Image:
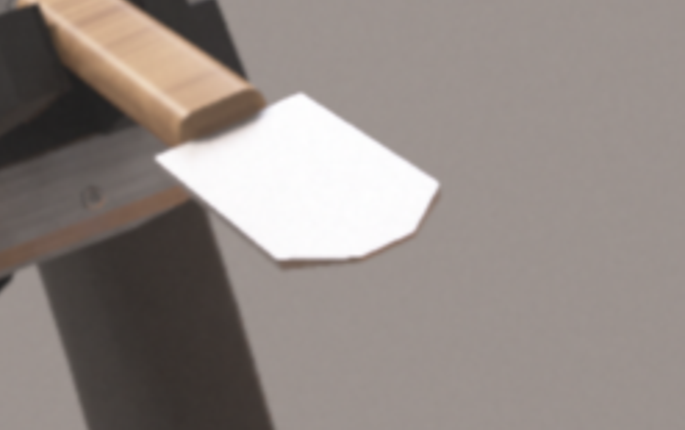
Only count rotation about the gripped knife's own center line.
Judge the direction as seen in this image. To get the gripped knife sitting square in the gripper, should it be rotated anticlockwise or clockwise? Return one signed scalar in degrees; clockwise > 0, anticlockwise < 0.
6
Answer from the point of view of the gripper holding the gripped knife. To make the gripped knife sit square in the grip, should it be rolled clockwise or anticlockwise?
anticlockwise
